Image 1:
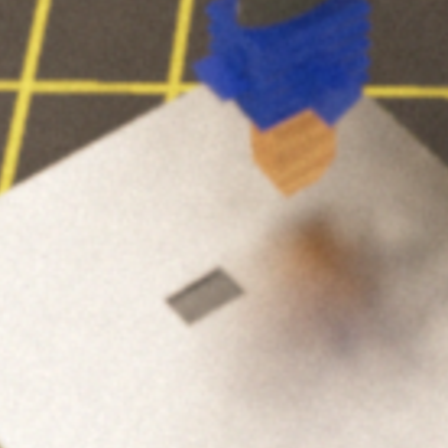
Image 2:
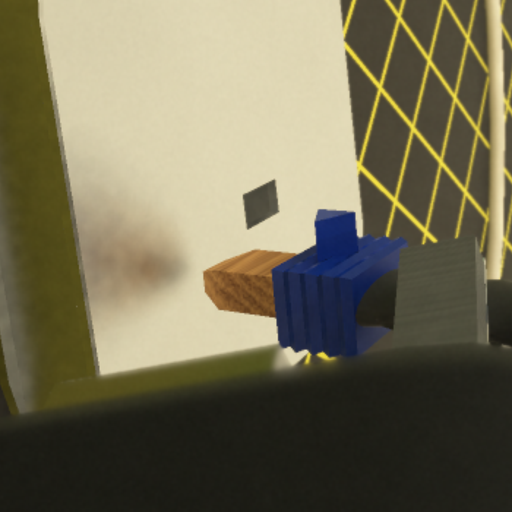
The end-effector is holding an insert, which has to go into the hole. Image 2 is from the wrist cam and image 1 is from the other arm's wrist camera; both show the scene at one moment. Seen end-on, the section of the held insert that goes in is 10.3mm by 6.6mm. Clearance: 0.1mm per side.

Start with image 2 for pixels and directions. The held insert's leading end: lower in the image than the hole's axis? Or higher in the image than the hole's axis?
lower

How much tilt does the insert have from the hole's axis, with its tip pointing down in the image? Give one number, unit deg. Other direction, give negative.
-1

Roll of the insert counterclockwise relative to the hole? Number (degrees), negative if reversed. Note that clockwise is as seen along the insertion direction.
-2

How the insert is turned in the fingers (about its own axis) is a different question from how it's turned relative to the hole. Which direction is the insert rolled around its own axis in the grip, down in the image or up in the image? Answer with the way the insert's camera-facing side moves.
up

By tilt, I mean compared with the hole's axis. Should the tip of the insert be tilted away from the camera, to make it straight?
No

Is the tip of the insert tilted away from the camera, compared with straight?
Yes

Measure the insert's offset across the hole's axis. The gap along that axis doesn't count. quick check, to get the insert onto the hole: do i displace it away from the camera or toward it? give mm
away from the camera, 17.0 mm

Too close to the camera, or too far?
Too close.
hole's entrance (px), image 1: (204, 295)
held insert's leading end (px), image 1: (294, 183)
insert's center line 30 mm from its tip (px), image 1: (288, 17)
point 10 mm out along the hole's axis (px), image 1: (197, 248)
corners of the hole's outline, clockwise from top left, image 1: (161, 299), (220, 264), (247, 292), (188, 328)
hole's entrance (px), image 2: (261, 203)
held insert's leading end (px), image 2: (215, 275)
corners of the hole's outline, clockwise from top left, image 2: (242, 194), (275, 178), (279, 212), (247, 230)
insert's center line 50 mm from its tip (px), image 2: (488, 309)
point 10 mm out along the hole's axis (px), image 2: (305, 206)
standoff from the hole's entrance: 4.6 mm
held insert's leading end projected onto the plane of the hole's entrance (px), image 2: (193, 273)
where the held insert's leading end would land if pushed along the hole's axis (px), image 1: (296, 205)
